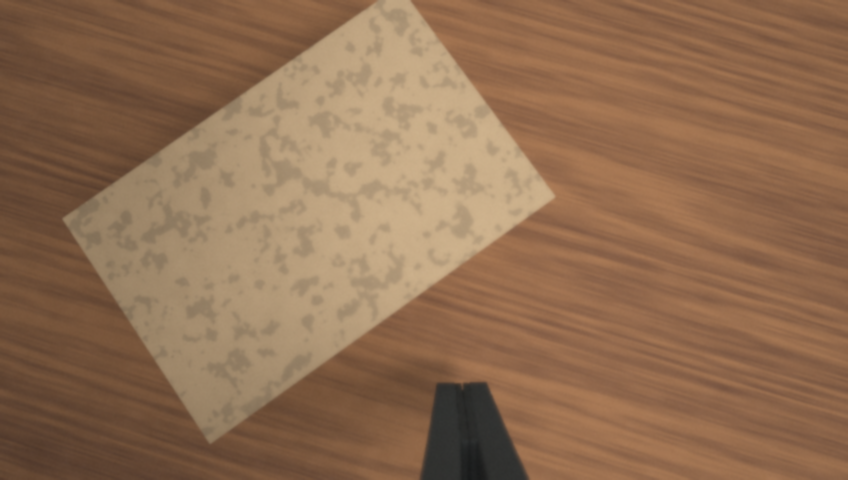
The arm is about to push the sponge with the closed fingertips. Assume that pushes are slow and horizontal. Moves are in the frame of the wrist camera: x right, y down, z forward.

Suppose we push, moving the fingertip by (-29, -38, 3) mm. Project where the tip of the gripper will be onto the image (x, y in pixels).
(341, 249)

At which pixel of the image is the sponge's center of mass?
(319, 215)

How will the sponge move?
It slides along with almost no turn.
